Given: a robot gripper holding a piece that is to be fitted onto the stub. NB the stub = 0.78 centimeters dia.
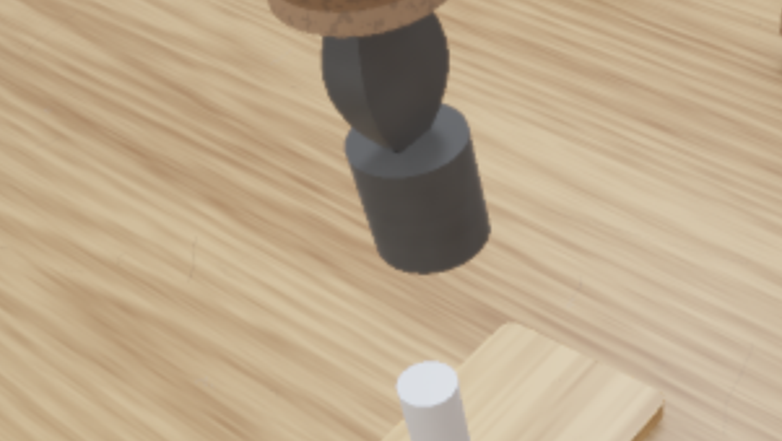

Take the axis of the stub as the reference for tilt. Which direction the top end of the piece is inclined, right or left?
It is inclined to the left.
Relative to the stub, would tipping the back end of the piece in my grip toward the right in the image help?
Yes
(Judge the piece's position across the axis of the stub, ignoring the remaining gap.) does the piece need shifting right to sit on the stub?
no
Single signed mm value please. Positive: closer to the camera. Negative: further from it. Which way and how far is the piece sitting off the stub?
-1
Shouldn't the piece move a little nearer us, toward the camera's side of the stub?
Yes
